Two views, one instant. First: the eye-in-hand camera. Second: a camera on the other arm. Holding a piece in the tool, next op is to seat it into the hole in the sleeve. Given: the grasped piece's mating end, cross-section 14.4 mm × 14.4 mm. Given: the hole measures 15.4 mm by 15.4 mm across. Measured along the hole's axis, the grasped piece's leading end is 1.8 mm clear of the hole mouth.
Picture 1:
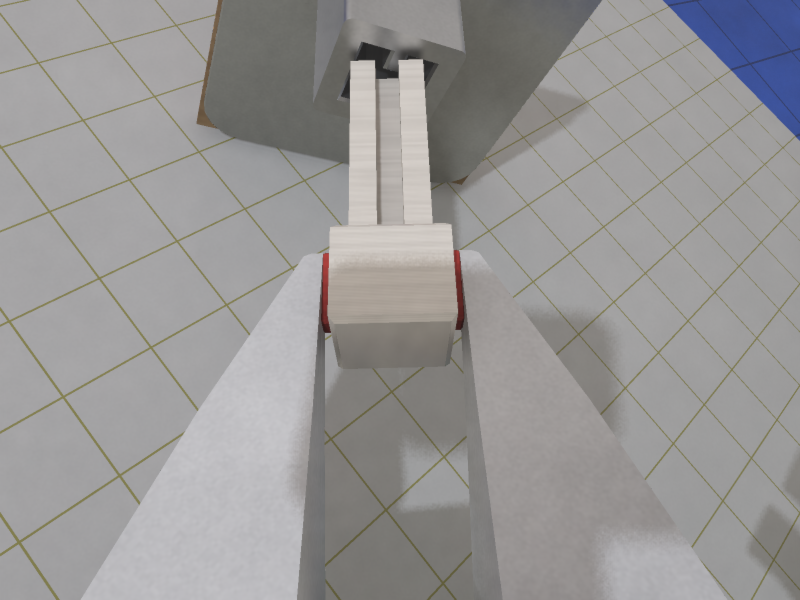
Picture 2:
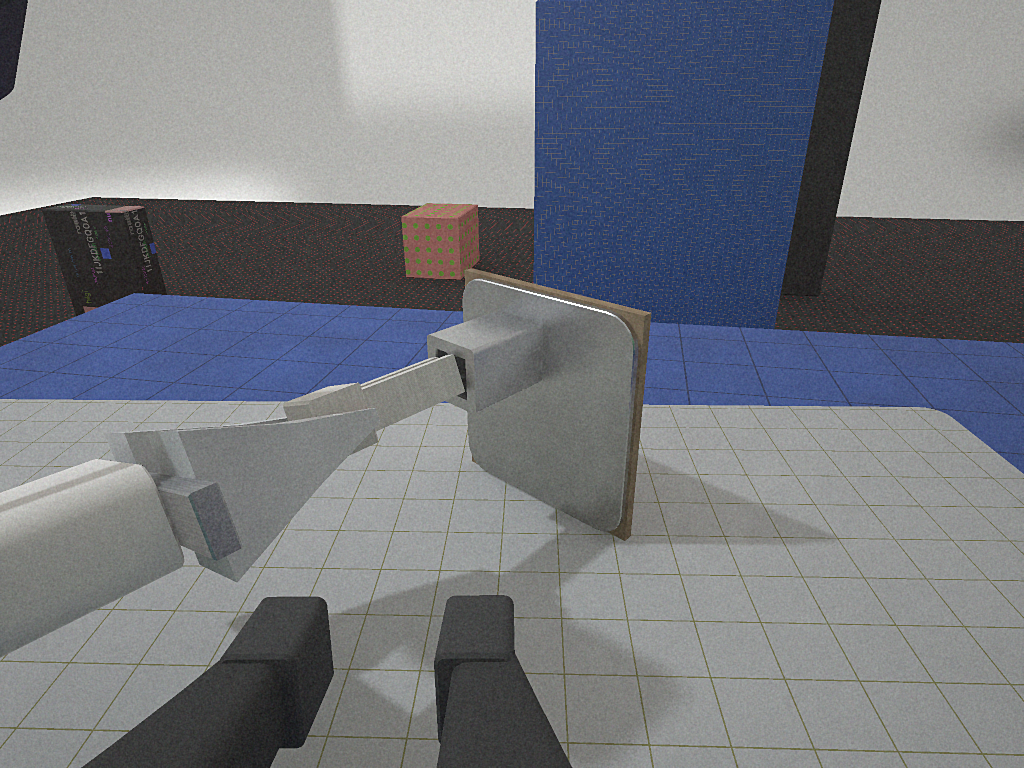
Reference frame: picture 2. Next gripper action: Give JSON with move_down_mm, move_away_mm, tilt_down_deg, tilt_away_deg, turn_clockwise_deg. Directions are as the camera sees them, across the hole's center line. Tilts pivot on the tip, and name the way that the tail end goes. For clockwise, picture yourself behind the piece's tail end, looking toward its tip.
{"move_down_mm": 0.3, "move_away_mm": 0.2, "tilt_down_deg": 0, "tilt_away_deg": 0, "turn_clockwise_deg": 21}
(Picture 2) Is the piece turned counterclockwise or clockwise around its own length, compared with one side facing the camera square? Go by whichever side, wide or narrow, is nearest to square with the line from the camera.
clockwise
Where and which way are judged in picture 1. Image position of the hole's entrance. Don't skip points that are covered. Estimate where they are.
[386, 82]
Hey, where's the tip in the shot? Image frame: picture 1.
[387, 87]
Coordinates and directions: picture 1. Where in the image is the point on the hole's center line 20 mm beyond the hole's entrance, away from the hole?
[388, 156]
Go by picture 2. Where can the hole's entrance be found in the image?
[451, 373]
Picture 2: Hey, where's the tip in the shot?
[447, 374]
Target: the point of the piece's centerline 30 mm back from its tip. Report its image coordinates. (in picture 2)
[381, 401]
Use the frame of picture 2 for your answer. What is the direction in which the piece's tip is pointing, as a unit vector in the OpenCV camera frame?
[0.68, -0.32, 0.66]
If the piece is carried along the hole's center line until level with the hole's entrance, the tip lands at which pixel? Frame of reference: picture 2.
[450, 373]
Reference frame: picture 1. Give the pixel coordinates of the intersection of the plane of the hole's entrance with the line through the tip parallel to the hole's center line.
[387, 81]
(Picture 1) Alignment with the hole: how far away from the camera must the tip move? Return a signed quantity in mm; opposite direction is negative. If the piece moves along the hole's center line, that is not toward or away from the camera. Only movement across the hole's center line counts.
0.3
